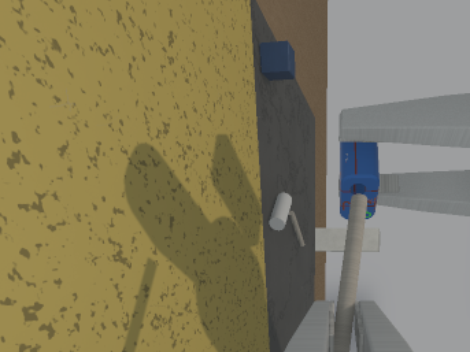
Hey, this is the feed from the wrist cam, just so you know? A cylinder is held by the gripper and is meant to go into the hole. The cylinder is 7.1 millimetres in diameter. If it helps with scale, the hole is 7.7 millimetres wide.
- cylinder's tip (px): (359, 199)
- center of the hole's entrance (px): (358, 189)
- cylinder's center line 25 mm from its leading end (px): (352, 250)
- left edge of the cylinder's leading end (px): (351, 198)
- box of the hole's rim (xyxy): [349, 183, 366, 195]
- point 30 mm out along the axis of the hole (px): (359, 245)
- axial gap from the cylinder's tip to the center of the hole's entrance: 11.4 mm
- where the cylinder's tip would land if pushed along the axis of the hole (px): (358, 178)
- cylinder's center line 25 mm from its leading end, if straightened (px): (360, 249)

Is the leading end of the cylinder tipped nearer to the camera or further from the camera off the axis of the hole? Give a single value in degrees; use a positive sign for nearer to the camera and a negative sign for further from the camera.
+3

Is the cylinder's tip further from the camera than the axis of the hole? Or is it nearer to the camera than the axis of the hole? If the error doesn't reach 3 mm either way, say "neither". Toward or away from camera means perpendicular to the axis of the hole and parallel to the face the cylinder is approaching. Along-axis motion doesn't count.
nearer

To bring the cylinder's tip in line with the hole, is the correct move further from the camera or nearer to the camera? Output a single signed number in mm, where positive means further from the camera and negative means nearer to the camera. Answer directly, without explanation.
+7.2
